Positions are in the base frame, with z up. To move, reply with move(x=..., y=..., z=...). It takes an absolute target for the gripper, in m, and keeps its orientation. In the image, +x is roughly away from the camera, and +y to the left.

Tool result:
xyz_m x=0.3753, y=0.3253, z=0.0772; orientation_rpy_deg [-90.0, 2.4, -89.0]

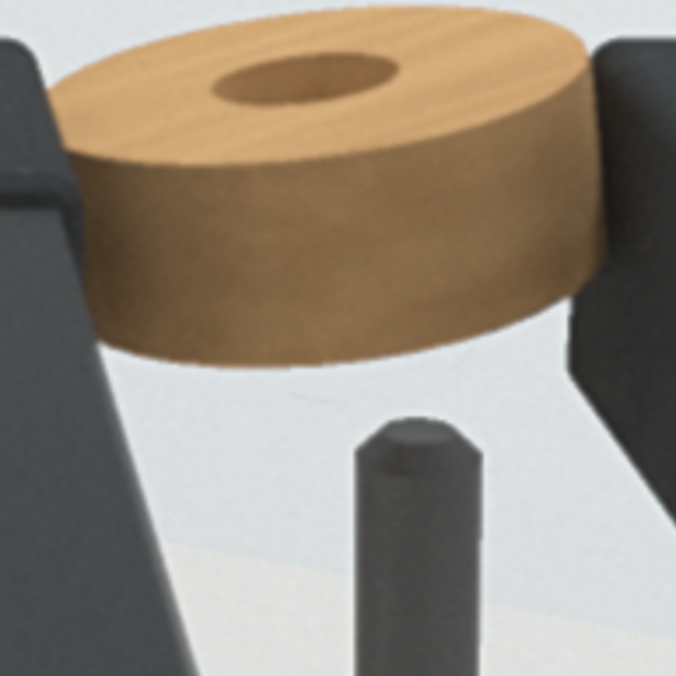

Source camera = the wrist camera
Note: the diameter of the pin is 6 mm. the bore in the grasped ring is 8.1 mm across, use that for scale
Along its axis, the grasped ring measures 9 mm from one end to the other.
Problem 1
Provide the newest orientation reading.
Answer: [-90.0, 2.4, -89.0]
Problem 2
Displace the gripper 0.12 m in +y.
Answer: move(x=0.3753, y=0.4453, z=0.0772)
